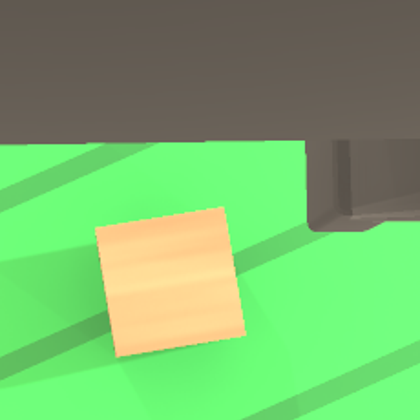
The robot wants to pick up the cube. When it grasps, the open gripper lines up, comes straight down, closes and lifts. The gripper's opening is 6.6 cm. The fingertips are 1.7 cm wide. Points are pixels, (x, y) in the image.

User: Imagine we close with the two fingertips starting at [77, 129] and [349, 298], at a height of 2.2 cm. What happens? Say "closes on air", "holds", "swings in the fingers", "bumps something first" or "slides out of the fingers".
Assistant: slides out of the fingers
